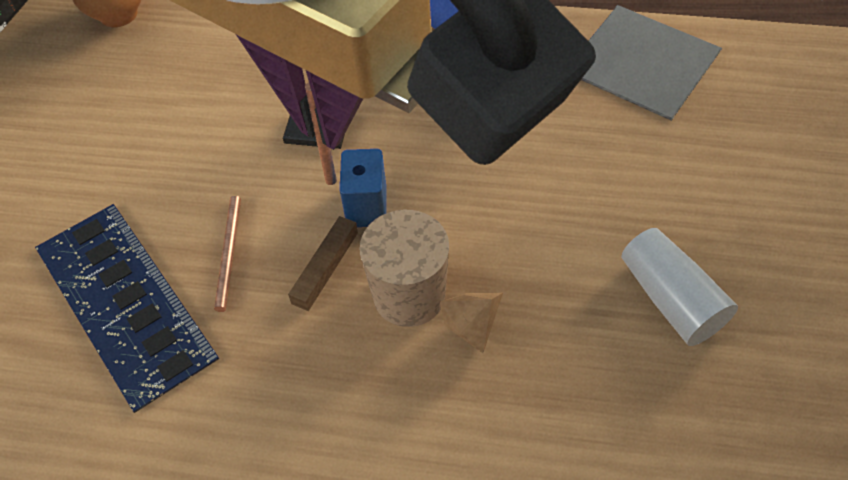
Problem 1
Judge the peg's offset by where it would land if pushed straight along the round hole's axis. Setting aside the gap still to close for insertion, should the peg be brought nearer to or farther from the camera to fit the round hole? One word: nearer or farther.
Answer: farther
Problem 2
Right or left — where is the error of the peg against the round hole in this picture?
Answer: Left
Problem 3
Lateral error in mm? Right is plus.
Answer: -12.6 mm
